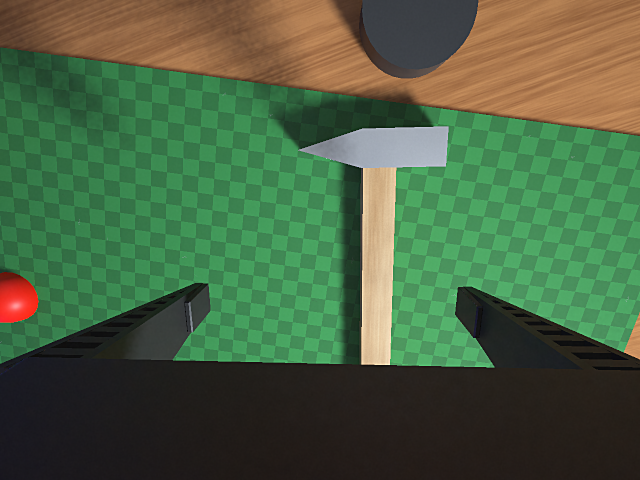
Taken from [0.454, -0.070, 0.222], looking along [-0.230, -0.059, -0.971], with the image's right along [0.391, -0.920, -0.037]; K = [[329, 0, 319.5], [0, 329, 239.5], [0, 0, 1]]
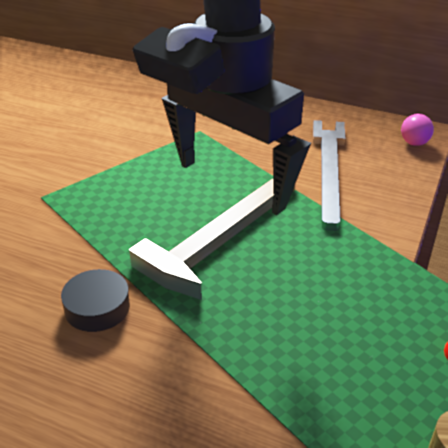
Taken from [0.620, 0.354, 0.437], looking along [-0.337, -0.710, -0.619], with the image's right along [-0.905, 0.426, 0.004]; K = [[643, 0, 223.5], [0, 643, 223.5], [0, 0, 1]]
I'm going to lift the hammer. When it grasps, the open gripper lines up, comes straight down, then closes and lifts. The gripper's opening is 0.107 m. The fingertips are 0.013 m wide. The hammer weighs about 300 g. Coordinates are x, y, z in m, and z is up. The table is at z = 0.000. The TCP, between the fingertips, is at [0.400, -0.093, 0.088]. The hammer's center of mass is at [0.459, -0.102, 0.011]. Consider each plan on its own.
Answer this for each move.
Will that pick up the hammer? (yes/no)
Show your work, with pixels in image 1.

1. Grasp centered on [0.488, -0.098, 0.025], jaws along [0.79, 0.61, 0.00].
Open fingertips: [381, 18] and [418, 214]
Their height above the table: 0.025 m
Way in: clear.
Between the pads: nothing. They close 0.003 m short of it.
Answer: no

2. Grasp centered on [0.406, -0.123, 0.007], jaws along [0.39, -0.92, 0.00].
Open fingertips: [297, 258] and [456, 260]
Their height above the table: 0.007 m
Way in: clear.
The fingers overlap it by 0.009 m from their tips.
Width at the pads: 0.019 m
Once gripped, the pads press on it head-on.
Weight: about 300 g
Center of mass: [382, 172], 0.057 m horizontally from the middle of where it's gripped
The pads can hold that.
Answer: yes
